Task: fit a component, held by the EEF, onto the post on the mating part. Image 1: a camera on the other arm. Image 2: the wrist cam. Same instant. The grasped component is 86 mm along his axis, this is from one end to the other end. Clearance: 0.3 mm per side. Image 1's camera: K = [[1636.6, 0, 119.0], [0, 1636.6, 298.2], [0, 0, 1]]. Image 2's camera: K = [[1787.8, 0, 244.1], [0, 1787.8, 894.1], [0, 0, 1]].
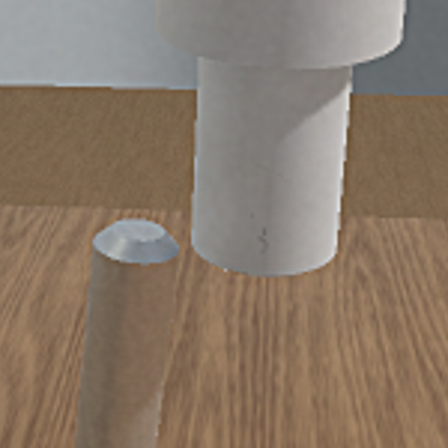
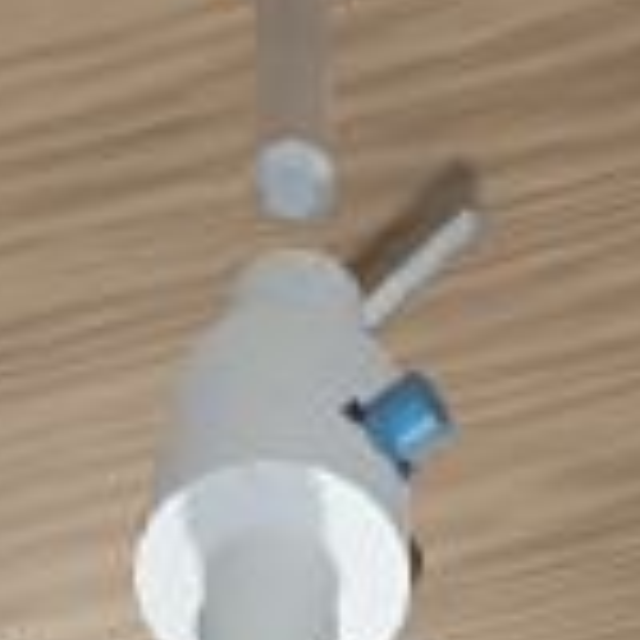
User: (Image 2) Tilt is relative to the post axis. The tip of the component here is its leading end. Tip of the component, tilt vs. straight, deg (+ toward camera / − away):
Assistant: -4°
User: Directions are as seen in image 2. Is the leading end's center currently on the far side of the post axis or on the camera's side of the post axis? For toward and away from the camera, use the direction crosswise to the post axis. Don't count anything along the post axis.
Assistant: Far side
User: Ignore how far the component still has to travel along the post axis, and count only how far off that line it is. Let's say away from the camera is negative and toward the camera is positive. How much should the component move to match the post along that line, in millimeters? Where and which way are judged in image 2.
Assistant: +12.0 mm
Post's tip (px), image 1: (137, 229)
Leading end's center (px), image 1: (263, 245)
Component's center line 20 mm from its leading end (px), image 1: (276, 40)
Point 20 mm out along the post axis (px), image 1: (159, 25)
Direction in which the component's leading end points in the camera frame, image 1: [-0.02, 0.89, 0.46]
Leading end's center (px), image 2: (296, 314)
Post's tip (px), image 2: (290, 192)
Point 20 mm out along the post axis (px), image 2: (290, 297)
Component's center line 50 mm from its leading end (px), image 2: (270, 597)
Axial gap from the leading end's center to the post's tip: 0.6 mm
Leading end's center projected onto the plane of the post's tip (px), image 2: (296, 311)
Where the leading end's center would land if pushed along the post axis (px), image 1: (262, 252)
